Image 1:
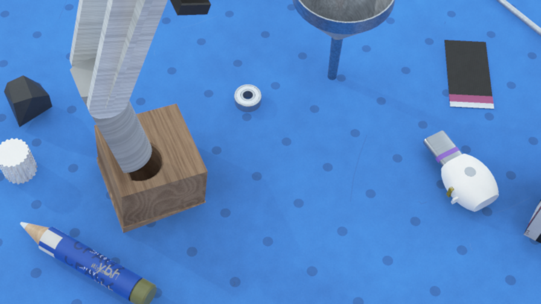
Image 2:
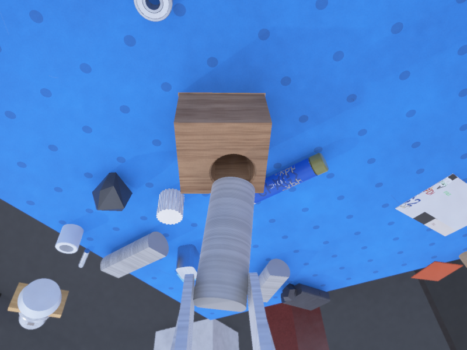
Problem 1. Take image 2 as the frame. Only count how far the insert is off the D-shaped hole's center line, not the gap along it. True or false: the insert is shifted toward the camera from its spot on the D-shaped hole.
False
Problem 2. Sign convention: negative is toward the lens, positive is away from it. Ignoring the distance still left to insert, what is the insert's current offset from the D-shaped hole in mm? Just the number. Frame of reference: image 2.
5
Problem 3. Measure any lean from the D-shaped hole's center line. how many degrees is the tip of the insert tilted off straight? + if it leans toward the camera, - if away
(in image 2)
+13°
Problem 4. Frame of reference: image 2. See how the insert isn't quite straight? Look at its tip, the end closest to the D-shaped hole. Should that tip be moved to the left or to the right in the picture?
Left
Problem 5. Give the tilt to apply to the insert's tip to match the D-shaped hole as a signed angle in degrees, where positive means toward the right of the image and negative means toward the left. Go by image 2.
-9°
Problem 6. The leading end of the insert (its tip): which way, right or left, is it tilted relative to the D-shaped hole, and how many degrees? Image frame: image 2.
Right, 9°
